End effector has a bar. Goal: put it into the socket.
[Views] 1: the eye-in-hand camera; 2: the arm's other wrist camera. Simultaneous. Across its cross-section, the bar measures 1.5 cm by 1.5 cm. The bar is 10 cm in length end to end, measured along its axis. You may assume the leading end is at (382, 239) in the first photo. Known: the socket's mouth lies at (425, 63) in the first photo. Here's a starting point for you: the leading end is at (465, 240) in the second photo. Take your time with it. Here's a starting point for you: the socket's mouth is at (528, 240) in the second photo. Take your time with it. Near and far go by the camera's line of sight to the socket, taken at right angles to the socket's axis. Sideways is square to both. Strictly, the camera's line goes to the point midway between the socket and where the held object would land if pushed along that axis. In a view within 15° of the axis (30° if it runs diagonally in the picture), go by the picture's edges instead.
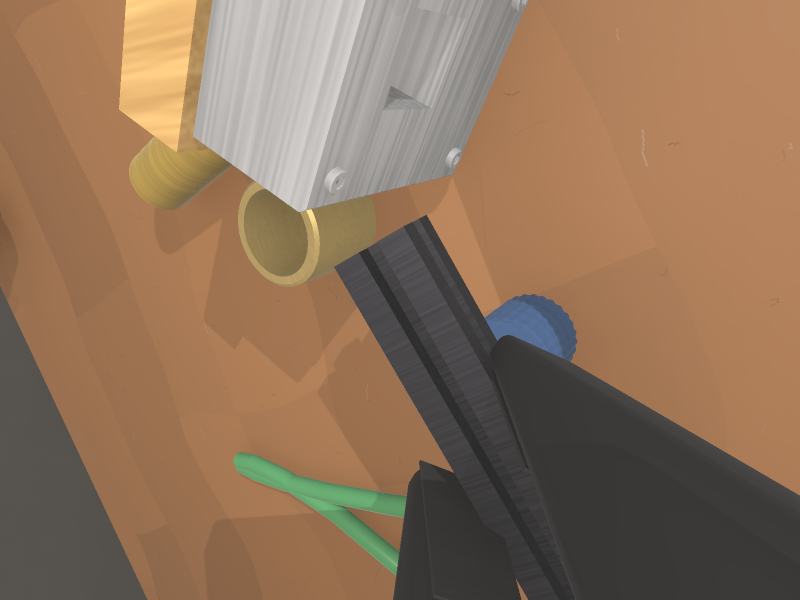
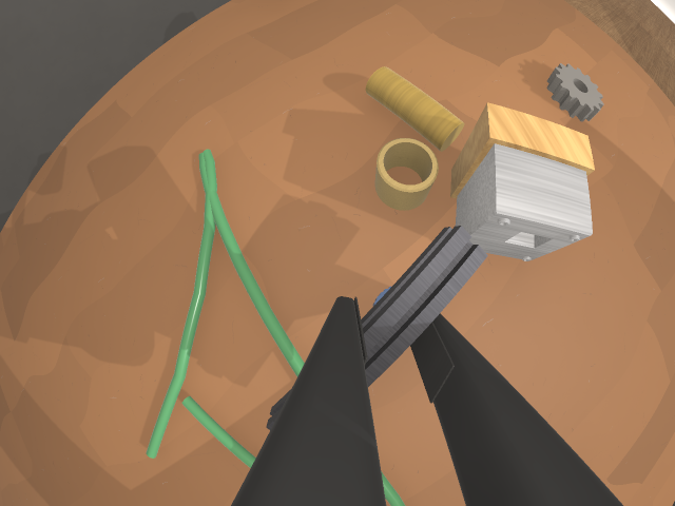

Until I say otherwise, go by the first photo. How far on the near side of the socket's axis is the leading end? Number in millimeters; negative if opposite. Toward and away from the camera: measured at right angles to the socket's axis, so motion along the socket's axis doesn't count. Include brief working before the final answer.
The first photo: leading end at (382, 239), socket at (425, 63)
The second photo: leading end at (465, 240), socket at (528, 240)
Let g be the gap along the axis, d the offset away from the first photo's camera, and s the offset downward in the first photo
s ≈ 29.2 mm
In the first photo it looks 6.3 mm out along the axis: 0.87 g + 0.48 d - 0.08 s = 6.3
In the second photo it looks -23.5 mm across the axis (right is positive): -0.77 d - 0.63 s = -23.5
Solving: g = 6.3 mm, d = 6.6 mm
Final answer: -6.6
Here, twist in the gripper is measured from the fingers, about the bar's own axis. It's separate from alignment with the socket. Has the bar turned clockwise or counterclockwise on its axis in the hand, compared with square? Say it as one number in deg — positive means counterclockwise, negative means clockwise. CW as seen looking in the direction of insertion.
4
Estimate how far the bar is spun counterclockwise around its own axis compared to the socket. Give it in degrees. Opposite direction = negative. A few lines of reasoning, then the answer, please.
Across its leading end, its midline runs from (350, 258) to (415, 220)
Matched to the socket, that would run from (354, 256) to (411, 222)
So it's rolled about 14° clockwise
Final answer: -14
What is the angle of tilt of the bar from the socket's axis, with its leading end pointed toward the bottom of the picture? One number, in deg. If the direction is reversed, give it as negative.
-29
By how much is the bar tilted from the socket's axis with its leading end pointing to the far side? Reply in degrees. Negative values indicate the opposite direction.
-19
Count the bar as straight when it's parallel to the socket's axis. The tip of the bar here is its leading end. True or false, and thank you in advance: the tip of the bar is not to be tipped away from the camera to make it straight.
False
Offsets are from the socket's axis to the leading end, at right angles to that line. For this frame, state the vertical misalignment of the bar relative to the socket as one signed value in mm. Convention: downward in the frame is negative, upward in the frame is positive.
-29.2 mm
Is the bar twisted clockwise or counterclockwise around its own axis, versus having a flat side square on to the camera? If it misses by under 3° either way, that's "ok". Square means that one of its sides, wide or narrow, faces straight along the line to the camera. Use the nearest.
Counterclockwise
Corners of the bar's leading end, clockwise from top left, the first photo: (333, 266), (403, 226), (426, 214), (364, 251)
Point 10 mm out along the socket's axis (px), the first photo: (474, 89)
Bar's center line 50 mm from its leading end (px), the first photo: (512, 467)
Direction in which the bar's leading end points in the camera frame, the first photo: [-0.50, -0.86, -0.09]
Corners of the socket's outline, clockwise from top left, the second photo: (504, 242), (521, 231), (553, 239), (534, 248)
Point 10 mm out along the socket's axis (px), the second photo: (527, 264)
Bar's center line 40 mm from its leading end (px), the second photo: (393, 322)
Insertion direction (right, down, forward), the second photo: [0.18, -0.96, 0.20]
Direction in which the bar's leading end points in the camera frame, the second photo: [0.68, -0.73, 0.01]
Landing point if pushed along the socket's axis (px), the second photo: (466, 224)
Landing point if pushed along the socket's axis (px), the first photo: (356, 222)
